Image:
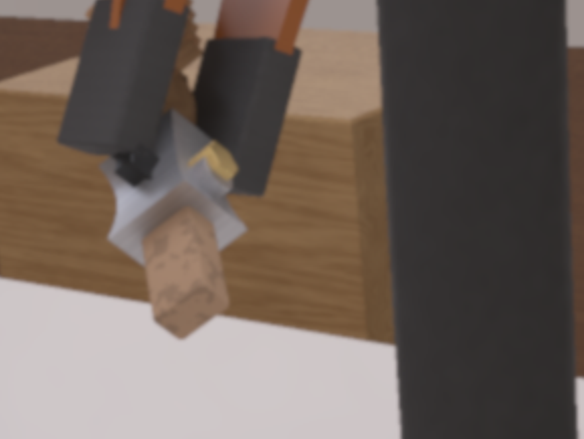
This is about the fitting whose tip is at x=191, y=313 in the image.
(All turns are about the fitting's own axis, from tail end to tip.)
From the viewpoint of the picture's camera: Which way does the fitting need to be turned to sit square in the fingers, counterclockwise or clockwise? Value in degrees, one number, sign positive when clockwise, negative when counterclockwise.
-16
